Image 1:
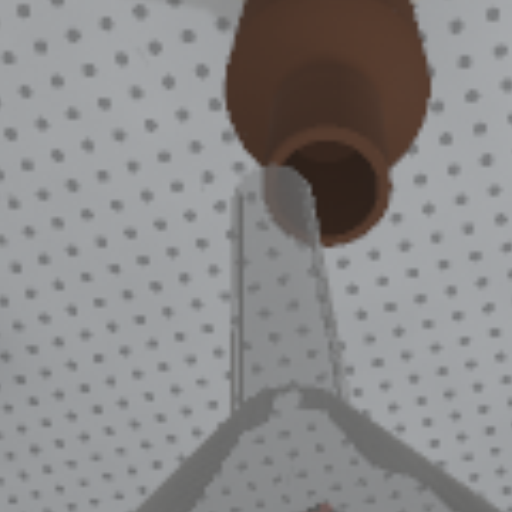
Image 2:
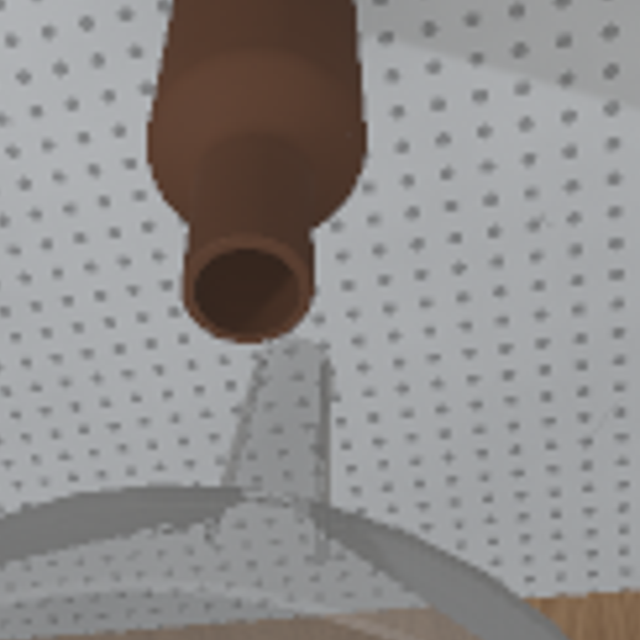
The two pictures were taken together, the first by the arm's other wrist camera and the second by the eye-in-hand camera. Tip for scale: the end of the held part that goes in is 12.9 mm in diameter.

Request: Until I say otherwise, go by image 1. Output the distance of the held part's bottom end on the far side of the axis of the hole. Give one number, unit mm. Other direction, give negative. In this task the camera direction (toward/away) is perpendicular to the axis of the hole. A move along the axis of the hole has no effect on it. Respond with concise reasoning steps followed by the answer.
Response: Image 1: tip at (272, 198), hole at (326, 190)
Image 2: tip at (293, 371), hole at (246, 293)
Let g be the gap along the axis, d the offset away from image 1's camera, and s the offset to the right in image 1
s ≈ -7.3 mm
In image 1 it looks 1.1 mm out along the axis: 0.42 g + 0.91 d + 0.06 s = 1.1
In image 2 it looks 10.0 mm out along the axis: 0.59 g - 0.8 d - 0.1 s = 10.0
Solving: g = 11.1 mm, d = -3.4 mm
So: -3.4

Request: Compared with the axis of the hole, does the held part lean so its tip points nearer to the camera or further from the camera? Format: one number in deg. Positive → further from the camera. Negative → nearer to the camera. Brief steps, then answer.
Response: Tip at (272, 198)
30 mm back along its center line: (286, 363)
If it were straight, that would be at (258, 320)
The difference has a component of 45.1 px further from the camera
At about 7.72 px/mm, that's 45.1 / 7.72 = 5.8 mm
Its rear end leans asin(5.8 / 30) = 11° that way, so its tip points nearer to the camera
So: -11

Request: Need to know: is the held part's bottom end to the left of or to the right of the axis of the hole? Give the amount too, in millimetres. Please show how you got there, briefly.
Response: Tip at (272, 198), hole at (326, 190)
Gap along the axis ≈ 11.2 mm
Pushed straight in, it lands at (276, 164)
Its miss has a component of 51.2 px to the left
Scale that way ≈ 7.06 px/mm
Offset = 51.2 / 7.06 = 7.3 mm
So: 7.3 mm left

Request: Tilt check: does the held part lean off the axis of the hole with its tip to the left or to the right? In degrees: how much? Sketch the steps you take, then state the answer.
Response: Tip at (272, 198)
30 mm back along its center line: (286, 363)
If it were straight, that would be at (258, 320)
The difference has a component of 29.7 px to the right
At about 9.27 px/mm, that's 29.7 / 9.27 = 3.2 mm
Its rear end leans asin(3.2 / 30) = 6° that way, so its tip points to the left
So: 6° left
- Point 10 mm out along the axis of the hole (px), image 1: (326, 221)
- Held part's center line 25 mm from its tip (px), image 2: (277, 471)
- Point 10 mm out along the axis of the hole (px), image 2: (244, 337)
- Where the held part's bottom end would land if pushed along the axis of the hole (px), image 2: (293, 320)

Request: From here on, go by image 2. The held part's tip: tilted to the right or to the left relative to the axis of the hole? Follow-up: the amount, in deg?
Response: 4° right

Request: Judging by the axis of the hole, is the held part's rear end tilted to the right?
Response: No
